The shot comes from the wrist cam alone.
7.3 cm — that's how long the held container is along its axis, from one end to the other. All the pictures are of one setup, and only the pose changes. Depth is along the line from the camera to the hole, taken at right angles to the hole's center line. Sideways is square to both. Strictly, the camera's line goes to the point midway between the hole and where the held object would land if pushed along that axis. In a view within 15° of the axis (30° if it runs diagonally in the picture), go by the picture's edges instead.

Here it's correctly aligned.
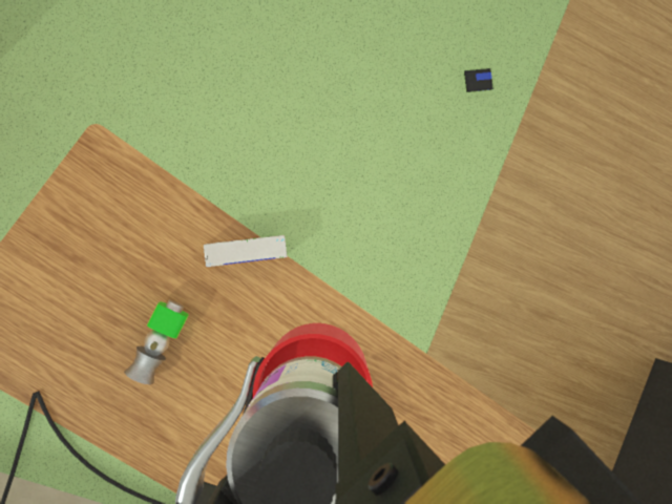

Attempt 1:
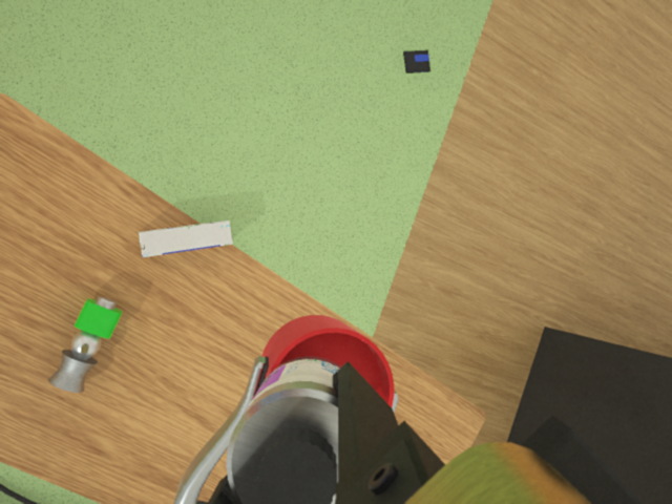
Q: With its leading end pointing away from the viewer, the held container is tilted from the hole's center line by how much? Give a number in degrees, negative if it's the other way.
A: 7
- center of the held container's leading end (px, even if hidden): (310, 410)
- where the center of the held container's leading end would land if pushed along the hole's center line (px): (308, 406)

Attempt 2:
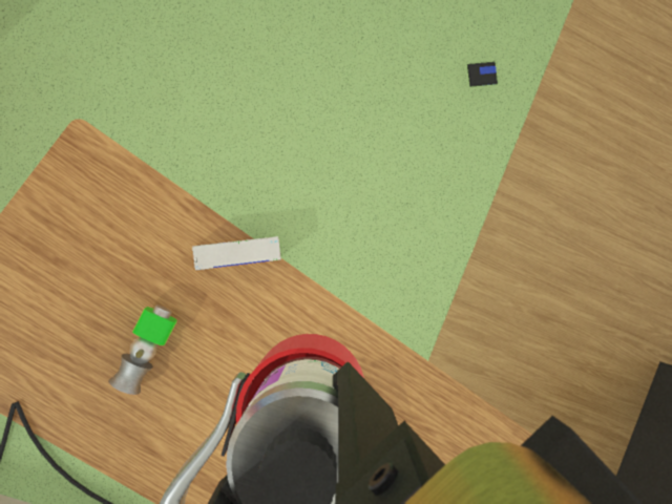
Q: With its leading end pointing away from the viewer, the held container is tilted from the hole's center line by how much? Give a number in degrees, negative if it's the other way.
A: 0
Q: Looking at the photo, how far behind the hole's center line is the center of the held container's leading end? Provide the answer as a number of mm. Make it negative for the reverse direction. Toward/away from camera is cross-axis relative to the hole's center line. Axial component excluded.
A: -2.6
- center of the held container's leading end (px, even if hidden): (309, 410)
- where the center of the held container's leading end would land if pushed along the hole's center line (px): (309, 410)

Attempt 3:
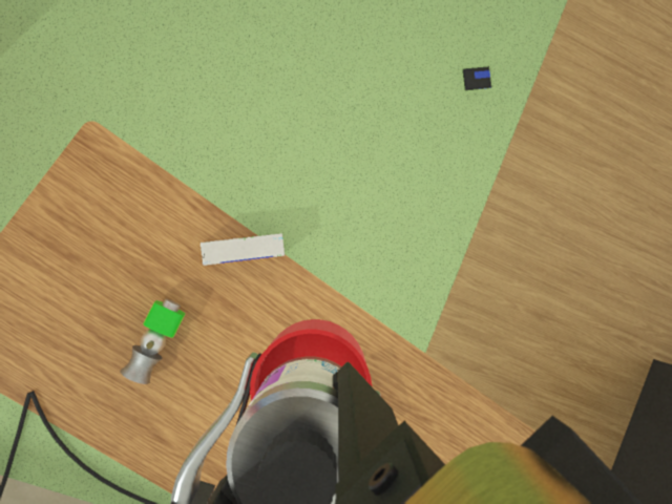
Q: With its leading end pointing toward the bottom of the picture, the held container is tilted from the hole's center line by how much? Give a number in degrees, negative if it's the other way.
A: 0
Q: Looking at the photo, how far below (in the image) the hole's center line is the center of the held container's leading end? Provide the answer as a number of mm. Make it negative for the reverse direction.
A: 2.9
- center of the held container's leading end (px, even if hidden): (310, 410)
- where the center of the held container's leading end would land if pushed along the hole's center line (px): (312, 396)

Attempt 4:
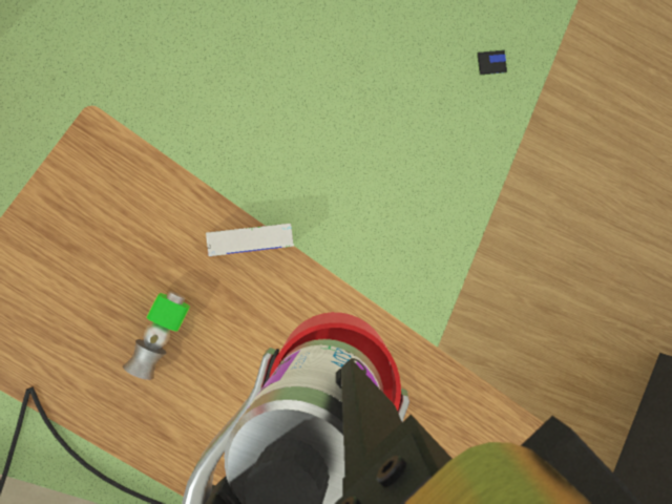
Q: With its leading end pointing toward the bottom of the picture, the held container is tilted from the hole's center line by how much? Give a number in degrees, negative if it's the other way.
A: -11
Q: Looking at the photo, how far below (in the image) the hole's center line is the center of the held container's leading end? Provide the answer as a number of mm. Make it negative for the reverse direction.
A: -0.8
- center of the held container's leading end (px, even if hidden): (329, 390)
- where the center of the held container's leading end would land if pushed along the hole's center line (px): (329, 387)

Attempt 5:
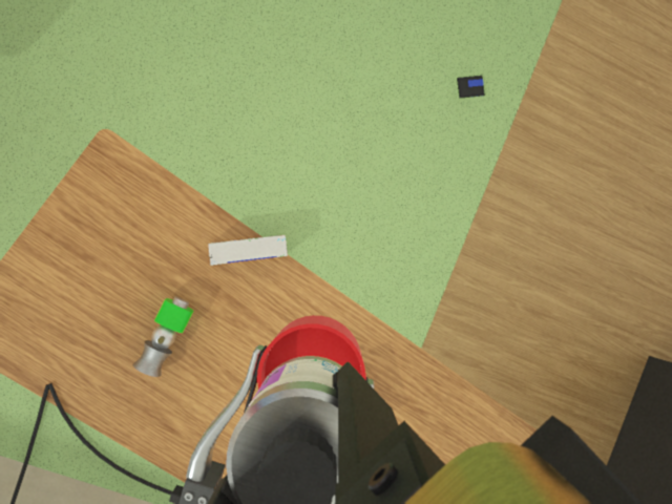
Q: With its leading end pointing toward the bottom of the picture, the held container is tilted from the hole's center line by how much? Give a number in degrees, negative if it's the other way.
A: 0
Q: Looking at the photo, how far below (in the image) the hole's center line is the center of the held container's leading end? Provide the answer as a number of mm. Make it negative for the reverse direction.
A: 1.6
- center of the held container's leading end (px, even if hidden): (310, 409)
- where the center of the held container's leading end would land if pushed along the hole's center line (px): (315, 381)

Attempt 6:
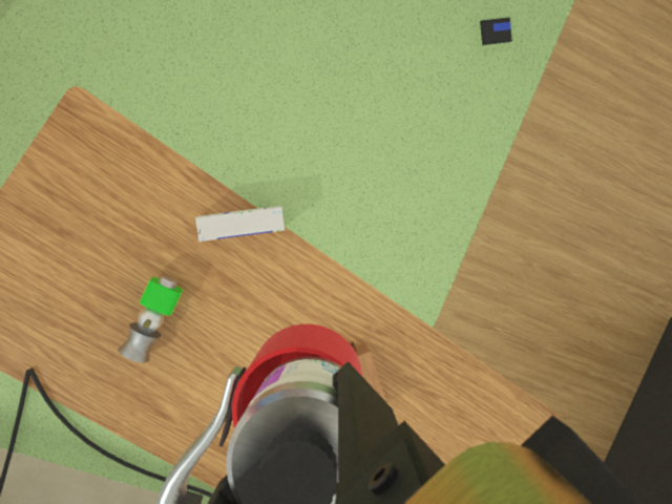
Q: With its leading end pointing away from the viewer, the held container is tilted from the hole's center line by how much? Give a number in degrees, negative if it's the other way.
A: 6
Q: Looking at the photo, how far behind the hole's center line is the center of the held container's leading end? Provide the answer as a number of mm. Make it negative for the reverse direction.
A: -3.2
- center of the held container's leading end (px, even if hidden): (310, 410)
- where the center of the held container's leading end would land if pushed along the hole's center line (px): (310, 408)

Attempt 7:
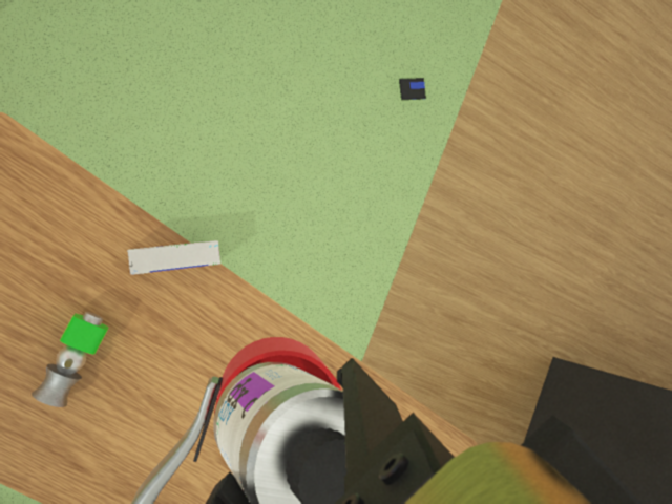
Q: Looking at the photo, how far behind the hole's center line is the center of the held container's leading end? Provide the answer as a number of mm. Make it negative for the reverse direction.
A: -3.5
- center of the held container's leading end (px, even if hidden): (268, 417)
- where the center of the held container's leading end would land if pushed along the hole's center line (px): (267, 411)
